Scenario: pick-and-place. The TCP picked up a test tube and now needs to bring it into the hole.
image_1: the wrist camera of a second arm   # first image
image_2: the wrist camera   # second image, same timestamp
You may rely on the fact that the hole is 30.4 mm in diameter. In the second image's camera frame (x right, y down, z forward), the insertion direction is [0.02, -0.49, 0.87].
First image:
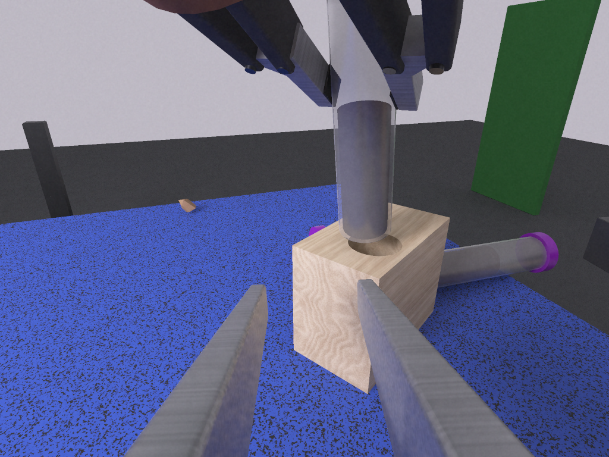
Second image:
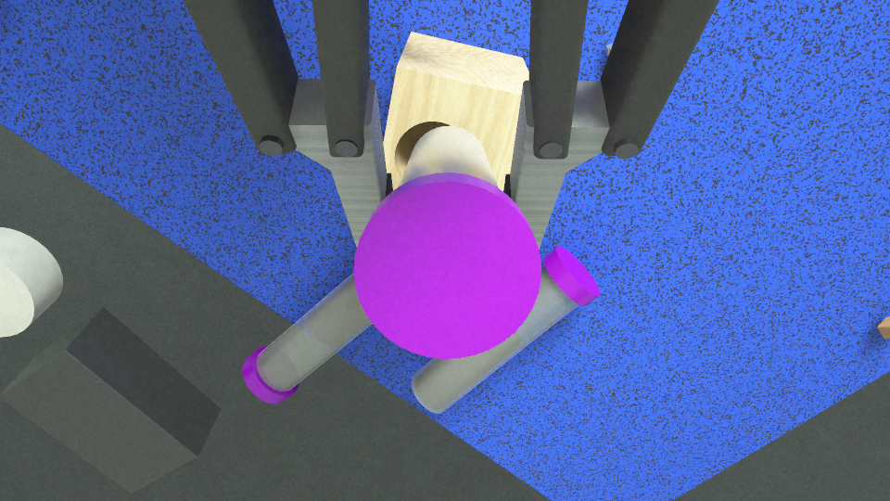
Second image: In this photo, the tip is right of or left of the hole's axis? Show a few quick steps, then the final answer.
Tip at (448, 164), hole at (433, 159)
Gap along the axis ≈ 8.0 mm
Pushed straight in, it lands at (448, 157)
Its miss has a component of 15.4 px right
Scale that way ≈ 2.56 px/mm
Offset = 15.4 / 2.56 = 6.0 mm
So: Right
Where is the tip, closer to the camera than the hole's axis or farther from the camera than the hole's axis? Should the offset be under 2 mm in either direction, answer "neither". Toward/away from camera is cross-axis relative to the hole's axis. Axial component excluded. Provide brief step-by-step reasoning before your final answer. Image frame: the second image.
The second image: tip at (448, 164), hole at (433, 159)
The first image: tip at (364, 228), hole at (374, 243)
Let g be the gap along the axis, d the offset away from the second image's camera, and s the offset to the right in the second image
s ≈ 6.0 mm
In the second image it looks 1.3 mm out along the axis: 0.35 g + 0.94 d - 0.03 s = 1.3
In the first image it looks 7.4 mm out along the axis: 0.9 g + 0.42 d + 0.14 s = 7.4
Solving: g = 7.9 mm, d = -1.4 mm
So: neither
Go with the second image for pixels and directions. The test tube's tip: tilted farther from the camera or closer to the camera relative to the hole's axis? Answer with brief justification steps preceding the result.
If it were straight, the test tube would be seen about 21° from end-on
It's seen about 9° from end-on
Its tail end leans 21 - 9 = 12° closer to the camera, so its tip points farther from the camera
So: Farther
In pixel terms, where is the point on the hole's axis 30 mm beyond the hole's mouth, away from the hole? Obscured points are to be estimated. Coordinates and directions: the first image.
(379, 192)
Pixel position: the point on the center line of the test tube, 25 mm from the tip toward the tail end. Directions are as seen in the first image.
(364, 189)
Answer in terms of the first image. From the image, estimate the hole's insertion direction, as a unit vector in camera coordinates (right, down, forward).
[0.00, 0.91, 0.42]
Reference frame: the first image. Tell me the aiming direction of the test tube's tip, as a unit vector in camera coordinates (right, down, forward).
[0.10, 0.82, 0.56]
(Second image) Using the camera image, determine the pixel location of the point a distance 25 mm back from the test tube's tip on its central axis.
(448, 176)
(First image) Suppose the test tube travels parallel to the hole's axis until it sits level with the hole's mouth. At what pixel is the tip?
(363, 241)
